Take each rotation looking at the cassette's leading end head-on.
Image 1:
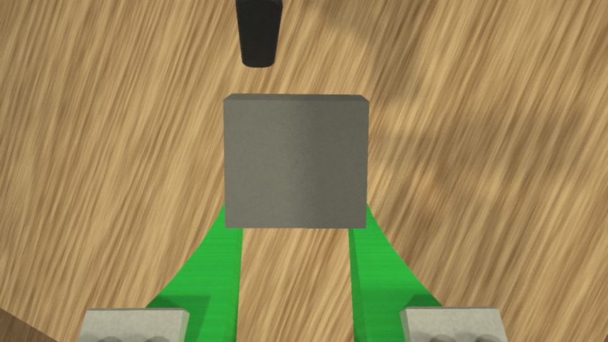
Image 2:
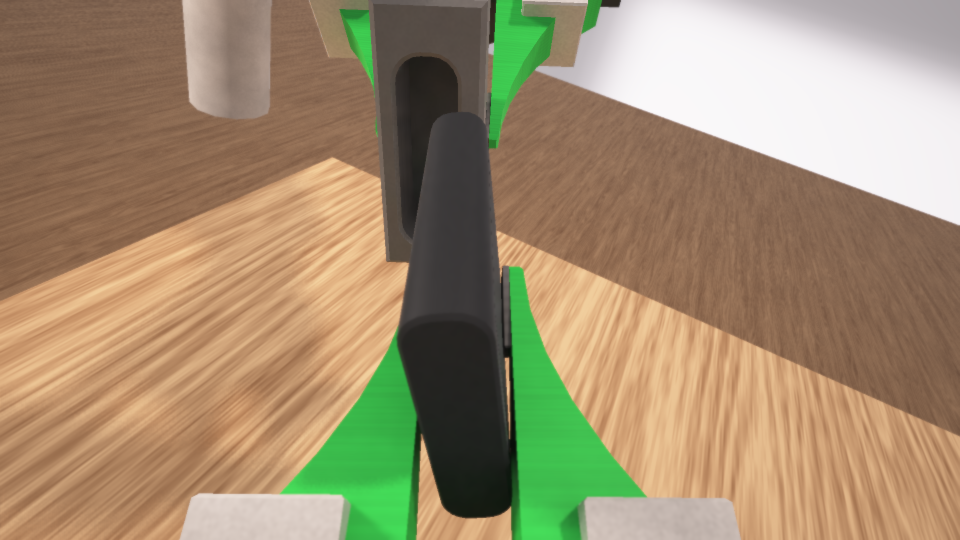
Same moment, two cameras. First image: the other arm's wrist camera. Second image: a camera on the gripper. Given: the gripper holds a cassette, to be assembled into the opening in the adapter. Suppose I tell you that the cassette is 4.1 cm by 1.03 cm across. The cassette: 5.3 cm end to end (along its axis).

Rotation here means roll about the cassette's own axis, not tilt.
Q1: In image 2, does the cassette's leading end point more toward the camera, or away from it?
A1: Away

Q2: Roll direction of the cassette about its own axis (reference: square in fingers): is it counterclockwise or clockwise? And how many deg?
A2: 7 deg clockwise
